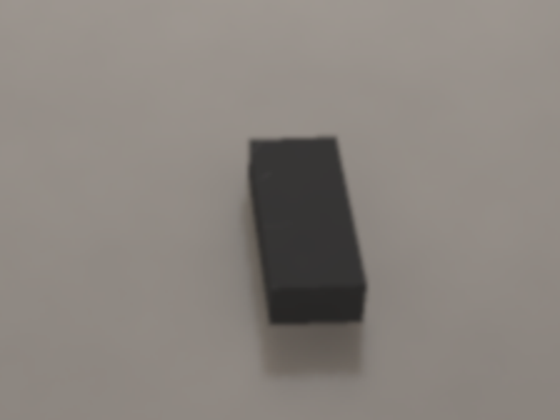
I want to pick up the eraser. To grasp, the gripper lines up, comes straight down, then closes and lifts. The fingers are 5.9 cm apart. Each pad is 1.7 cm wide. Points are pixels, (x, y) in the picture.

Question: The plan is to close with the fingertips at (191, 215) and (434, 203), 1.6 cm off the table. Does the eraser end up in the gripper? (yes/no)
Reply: no
